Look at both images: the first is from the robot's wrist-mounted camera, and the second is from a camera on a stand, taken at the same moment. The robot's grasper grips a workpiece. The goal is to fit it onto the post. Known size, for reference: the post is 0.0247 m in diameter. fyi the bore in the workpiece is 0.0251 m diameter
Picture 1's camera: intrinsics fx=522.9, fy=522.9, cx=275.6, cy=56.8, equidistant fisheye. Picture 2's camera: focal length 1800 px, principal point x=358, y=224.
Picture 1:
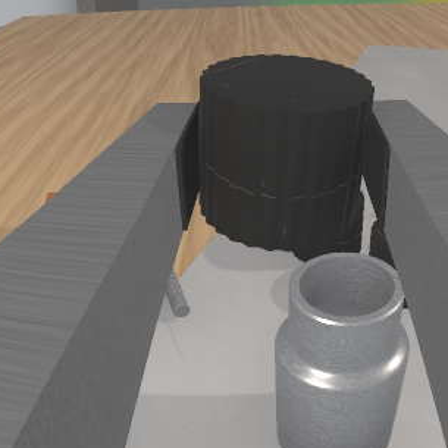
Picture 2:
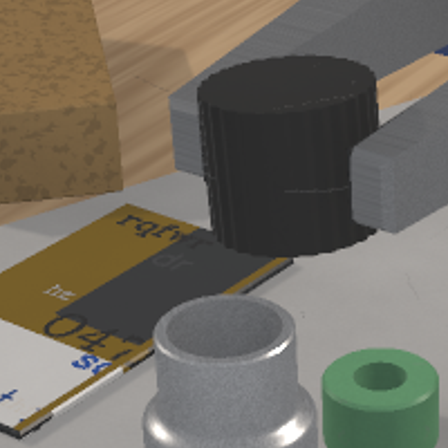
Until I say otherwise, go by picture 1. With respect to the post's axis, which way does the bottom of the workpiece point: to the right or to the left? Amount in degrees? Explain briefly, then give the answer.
Bottom at x=278, y=203
20 mm back along its center line: x=285, y=102
If it were straight, that would be at x=276, y=101
The difference has a component of 9.6 px to the right
At about 5.97 px/mm, that's 9.6 / 5.97 = 1.6 mm
Its rear end leans asin(1.6 / 20) = 5° that way, so its bottom points to the left
Answer: left, 5°
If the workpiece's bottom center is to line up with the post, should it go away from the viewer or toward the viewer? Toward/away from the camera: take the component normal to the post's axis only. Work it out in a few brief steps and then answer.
Picture 1: bottom at x=278, y=203, post at x=347, y=284
Picture 2: bottom at x=298, y=222, post at x=224, y=327
Let g be the gap along the axis, d the offset away from picture 1's camera, and s the offset to the right in picture 1
s ≈ -13.9 mm
In picture 1 it looks 13.9 mm out along the axis: 0.77 g + 0.64 d + 0.05 s = 13.9
In picture 2 it looks 16.5 mm out along the axis: 0.87 g - 0.36 d + 0.35 s = 16.5
Solving: g = 22.7 mm, d = -4.5 mm
Answer: away
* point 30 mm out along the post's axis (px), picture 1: x=354, y=158
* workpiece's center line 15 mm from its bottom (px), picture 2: x=291, y=136
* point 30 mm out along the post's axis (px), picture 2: x=215, y=170
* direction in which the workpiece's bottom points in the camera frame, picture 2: [0.07, 0.92, 0.39]
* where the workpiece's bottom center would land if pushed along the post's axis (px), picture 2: x=302, y=341
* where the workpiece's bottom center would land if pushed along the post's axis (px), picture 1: x=279, y=297
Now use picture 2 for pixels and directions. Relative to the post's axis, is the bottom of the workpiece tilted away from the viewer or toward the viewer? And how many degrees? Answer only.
toward, 4°
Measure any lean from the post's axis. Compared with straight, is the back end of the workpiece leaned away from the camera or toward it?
Away from the camera
